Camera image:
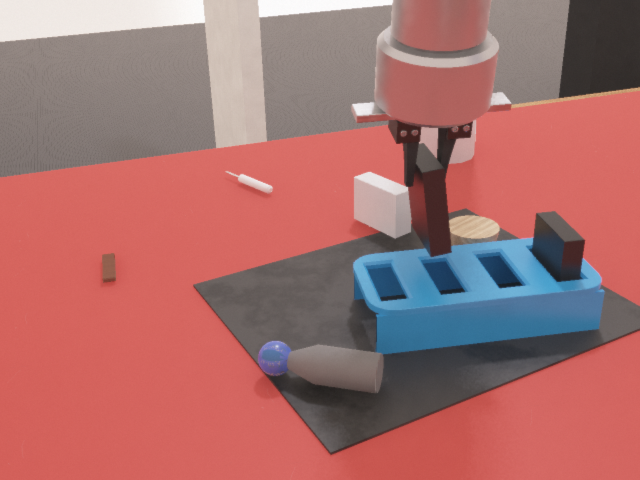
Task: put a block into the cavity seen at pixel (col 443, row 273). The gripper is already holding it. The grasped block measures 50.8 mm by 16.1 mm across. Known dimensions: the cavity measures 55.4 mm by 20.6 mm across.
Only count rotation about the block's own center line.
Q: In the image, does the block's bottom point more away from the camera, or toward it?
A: away
